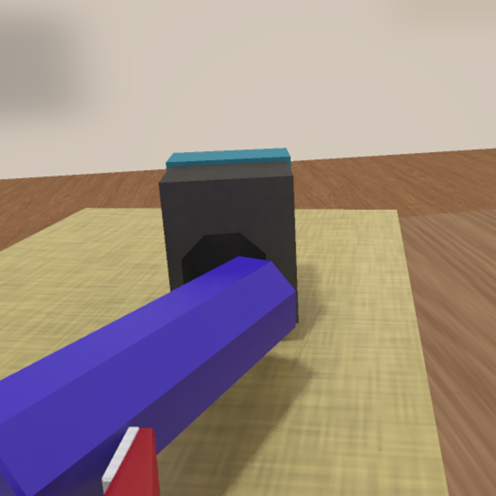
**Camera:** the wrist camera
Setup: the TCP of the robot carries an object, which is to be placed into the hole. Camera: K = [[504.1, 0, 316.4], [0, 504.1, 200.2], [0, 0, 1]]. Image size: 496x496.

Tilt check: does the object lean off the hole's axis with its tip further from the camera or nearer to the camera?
further
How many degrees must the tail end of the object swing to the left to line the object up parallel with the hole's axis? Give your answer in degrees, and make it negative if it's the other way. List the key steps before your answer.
Tip at (256, 300)
50 mm back along its center line: (167, 363)
If it were straight, that would be at (261, 380)
The difference has a component of 95.4 px to the left
At about 3.61 px/mm, that's 95.4 / 3.61 = 26.4 mm
Its tail end leans asin(26.4 / 50) = 32° that way, so its tip points to the right
=> -32
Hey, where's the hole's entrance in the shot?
(225, 272)
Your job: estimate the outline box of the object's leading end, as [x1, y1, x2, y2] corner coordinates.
[221, 258, 294, 341]
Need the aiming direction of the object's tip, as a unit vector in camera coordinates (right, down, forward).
[0.40, -0.18, 0.90]
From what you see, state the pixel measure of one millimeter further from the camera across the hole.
2.2
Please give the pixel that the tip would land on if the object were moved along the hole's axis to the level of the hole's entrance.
(255, 271)
